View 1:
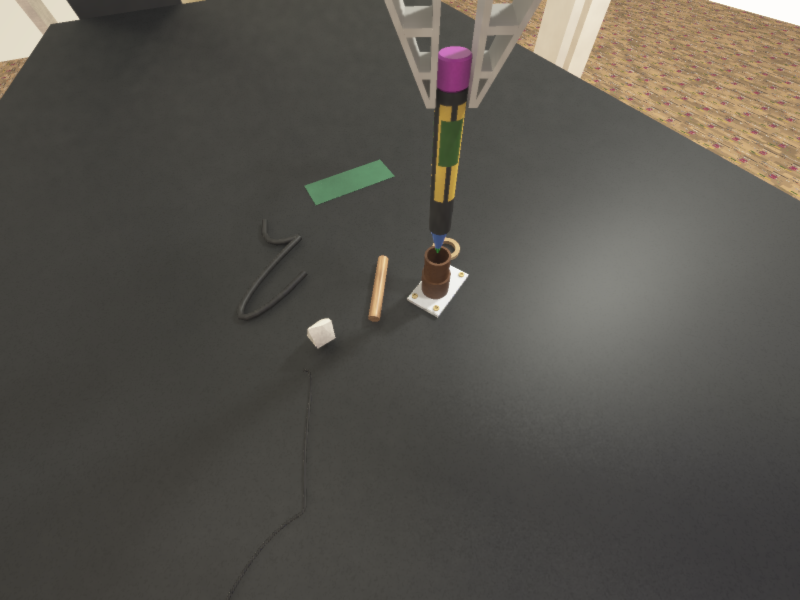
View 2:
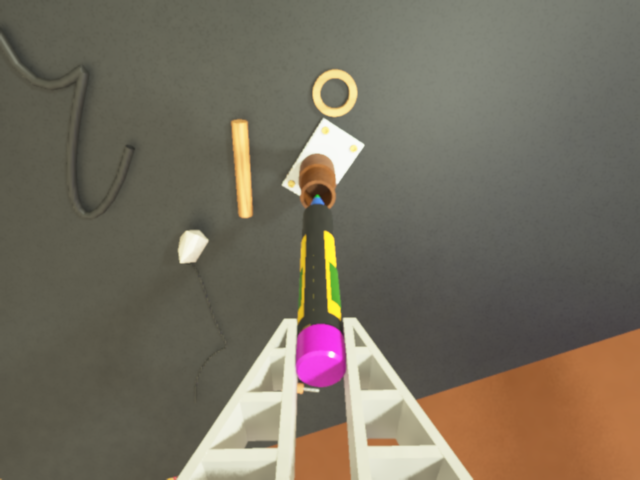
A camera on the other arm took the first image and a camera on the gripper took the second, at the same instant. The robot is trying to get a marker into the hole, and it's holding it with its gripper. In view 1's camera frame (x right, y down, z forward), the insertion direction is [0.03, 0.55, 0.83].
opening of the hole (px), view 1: (437, 255)
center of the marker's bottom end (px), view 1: (437, 252)
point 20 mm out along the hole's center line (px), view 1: (439, 239)
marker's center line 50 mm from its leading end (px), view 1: (441, 206)
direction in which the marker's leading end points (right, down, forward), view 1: [0.03, 0.55, 0.83]
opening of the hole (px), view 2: (317, 197)
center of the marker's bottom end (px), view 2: (317, 196)
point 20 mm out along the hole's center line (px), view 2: (318, 210)
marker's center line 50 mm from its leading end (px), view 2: (318, 234)
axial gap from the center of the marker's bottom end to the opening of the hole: 2.2 mm
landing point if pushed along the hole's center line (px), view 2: (317, 194)
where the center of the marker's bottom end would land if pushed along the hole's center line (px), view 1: (437, 254)
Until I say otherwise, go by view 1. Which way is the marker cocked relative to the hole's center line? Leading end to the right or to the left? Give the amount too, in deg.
0.0°
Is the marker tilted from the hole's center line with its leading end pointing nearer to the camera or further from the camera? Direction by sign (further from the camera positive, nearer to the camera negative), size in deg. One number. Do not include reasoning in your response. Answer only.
0.0
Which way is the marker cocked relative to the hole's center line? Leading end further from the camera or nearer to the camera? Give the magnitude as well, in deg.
0.0°
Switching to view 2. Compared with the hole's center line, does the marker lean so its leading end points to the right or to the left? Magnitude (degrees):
0.0°
